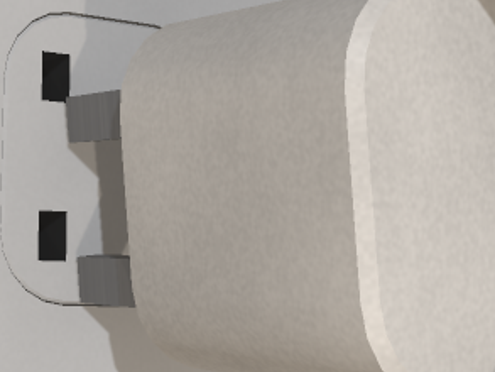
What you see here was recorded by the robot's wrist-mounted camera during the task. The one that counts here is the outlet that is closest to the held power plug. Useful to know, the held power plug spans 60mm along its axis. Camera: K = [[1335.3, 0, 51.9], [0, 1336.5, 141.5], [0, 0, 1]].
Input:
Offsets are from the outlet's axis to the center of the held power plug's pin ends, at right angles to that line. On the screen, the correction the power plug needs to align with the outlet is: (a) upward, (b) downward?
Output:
(a) upward

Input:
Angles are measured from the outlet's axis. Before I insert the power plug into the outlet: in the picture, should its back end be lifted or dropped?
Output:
Lifted

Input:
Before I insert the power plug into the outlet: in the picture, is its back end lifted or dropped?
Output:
Dropped

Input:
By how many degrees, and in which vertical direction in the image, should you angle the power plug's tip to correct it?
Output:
2° down

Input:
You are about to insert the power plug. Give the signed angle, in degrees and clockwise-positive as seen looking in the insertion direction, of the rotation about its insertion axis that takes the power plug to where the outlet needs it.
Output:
+7°

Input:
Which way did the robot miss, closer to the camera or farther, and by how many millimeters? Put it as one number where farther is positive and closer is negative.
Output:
+3.7 mm
